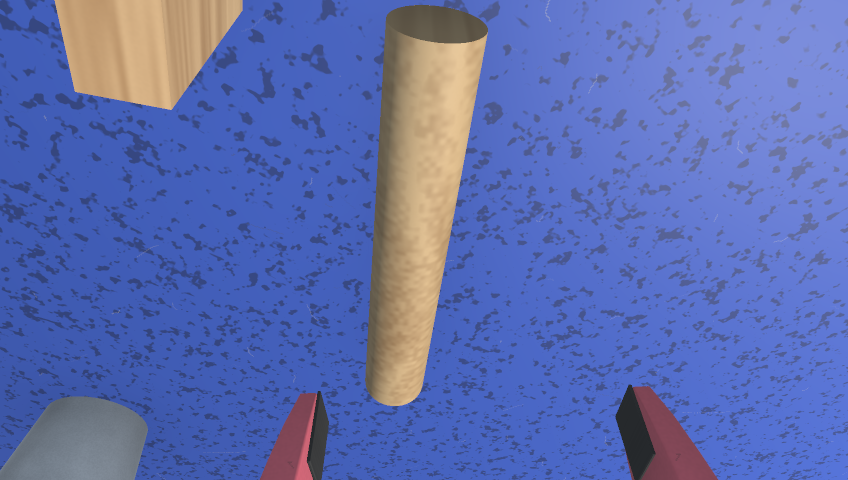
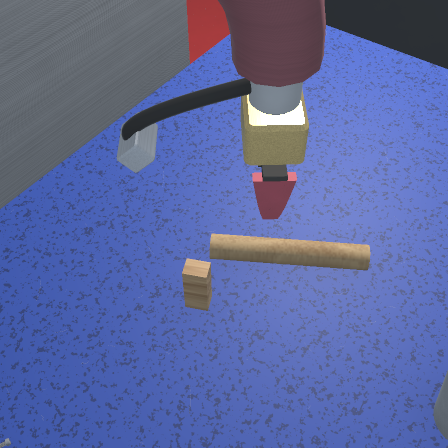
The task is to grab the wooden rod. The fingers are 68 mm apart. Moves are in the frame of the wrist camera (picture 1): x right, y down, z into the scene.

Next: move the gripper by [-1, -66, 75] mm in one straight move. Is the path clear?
No.

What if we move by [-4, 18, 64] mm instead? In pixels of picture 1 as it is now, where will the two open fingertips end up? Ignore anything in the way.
[347, 399] and [541, 395]

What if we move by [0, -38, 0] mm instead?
[325, 243] and [621, 237]

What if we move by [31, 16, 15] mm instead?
[455, 451] and [719, 445]
